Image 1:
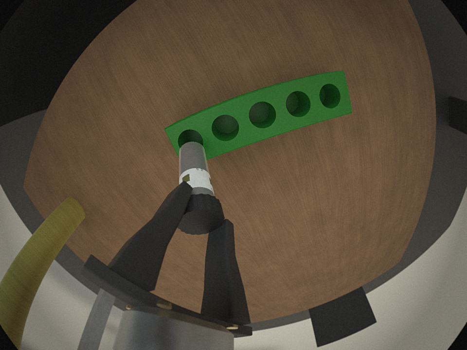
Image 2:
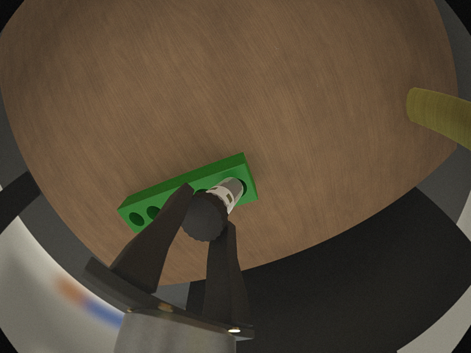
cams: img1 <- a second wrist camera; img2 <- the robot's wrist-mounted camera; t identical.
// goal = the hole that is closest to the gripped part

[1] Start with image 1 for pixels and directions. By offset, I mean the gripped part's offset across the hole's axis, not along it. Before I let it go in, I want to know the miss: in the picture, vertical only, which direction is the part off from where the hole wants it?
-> Down

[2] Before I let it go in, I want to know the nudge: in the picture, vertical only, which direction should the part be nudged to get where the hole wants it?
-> Up

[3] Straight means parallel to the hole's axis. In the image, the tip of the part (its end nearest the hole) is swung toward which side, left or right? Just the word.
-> left

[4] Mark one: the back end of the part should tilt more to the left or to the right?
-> left

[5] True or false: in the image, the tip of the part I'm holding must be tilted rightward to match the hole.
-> True

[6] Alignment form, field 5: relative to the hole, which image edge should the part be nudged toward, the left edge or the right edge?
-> Left edge

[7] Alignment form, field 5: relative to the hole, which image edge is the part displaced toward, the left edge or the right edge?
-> Right edge

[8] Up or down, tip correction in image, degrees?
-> Down 16°

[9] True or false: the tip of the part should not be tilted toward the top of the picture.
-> True
